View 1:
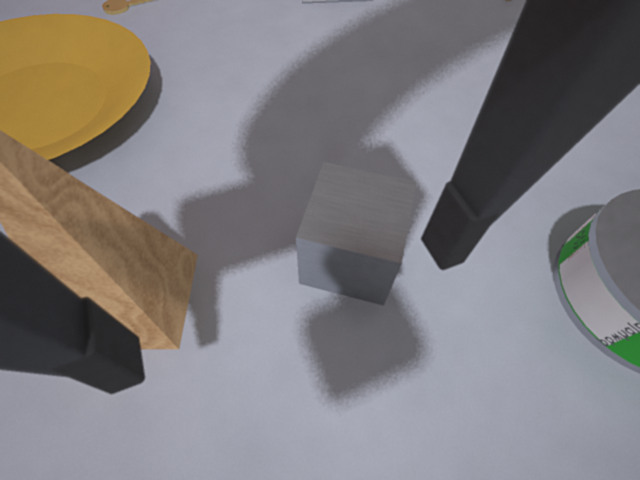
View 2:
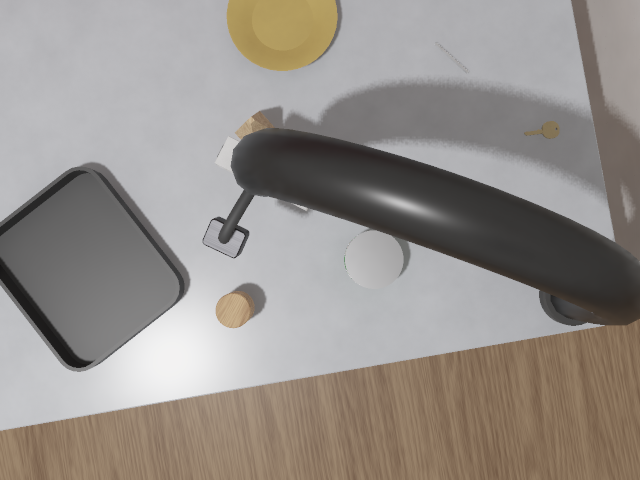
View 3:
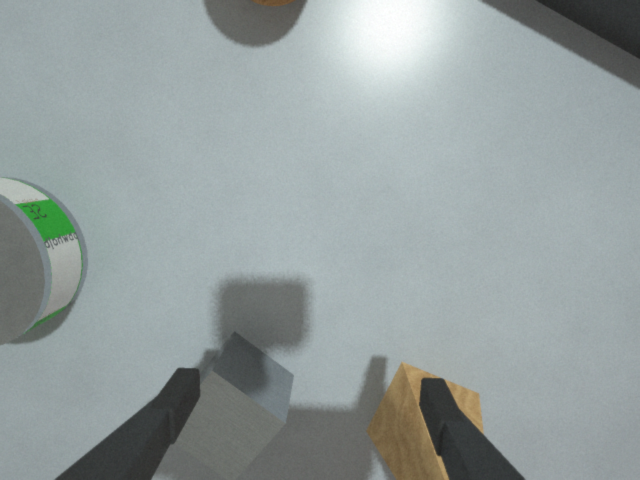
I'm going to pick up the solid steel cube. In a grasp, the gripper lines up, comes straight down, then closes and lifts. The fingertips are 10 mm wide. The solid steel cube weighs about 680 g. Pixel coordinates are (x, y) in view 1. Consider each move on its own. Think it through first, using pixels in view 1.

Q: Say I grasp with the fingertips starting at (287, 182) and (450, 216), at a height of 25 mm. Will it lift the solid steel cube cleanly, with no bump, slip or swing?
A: Way in: clear.
The fingers overlap it by 20 mm from their tips.
Width at the pads: 44 mm
Once gripped, the pads press on it head-on.
Weight: about 680 g
Center of mass: (354, 235), 21 mm horizontally from the middle of where it's gripped
The pads can hold that.
Answer: Yes

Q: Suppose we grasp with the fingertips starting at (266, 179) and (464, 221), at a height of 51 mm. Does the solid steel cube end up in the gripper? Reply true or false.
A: Way in: clear.
Between the pads: nothing. They close 7 mm short of it.
Answer: false
